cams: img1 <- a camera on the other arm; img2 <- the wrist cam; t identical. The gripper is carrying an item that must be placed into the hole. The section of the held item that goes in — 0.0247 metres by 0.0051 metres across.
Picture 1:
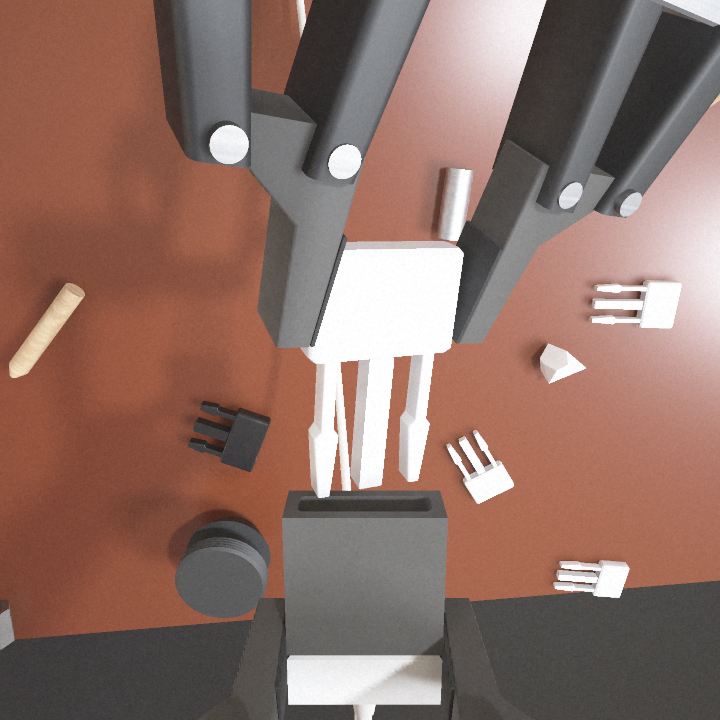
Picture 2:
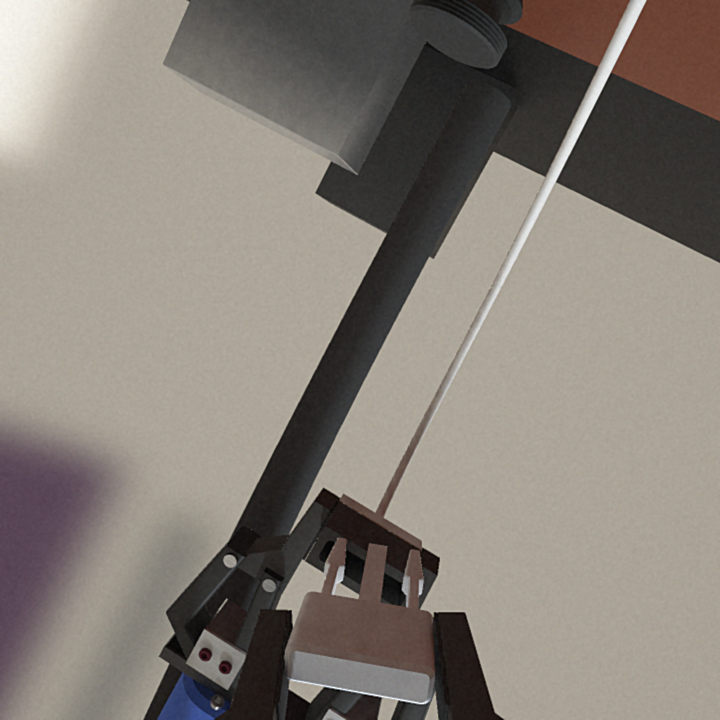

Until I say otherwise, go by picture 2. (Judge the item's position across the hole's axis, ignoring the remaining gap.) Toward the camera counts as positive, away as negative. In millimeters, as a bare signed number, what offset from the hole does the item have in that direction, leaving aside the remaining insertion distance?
7

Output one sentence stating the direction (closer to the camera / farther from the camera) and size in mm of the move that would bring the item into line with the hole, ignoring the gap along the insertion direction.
Move it 7 mm farther from the camera.

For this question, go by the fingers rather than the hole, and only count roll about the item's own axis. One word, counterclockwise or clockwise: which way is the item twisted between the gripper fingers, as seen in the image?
clockwise

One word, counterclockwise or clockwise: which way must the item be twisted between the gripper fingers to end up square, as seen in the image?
counterclockwise

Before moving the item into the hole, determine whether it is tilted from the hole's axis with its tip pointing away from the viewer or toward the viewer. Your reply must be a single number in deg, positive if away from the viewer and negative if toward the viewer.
-10

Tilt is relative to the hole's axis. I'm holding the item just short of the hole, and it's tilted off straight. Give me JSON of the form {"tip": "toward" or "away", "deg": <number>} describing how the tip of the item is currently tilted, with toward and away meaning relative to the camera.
{"tip": "toward", "deg": 10}

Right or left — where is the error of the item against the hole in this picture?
Right

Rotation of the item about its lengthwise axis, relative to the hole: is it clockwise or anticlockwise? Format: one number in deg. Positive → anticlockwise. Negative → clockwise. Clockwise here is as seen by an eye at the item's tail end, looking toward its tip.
22
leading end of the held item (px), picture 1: (365, 482)
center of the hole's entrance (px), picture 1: (364, 503)
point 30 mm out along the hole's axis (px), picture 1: (365, 354)
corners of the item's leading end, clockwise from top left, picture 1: (310, 483), (408, 467), (418, 480), (318, 498)
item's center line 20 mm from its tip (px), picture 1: (373, 395)
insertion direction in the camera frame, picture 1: [0.00, 0.97, 0.24]
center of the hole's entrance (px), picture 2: (363, 573)
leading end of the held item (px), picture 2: (377, 552)
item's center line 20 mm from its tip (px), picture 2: (370, 592)
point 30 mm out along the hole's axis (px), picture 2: (352, 620)
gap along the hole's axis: 1 mm
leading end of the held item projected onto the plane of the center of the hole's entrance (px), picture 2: (377, 551)
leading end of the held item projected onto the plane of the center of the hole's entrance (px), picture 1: (365, 487)

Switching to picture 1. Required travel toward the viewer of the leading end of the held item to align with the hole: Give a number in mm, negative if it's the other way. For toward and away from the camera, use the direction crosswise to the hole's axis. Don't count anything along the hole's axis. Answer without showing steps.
7
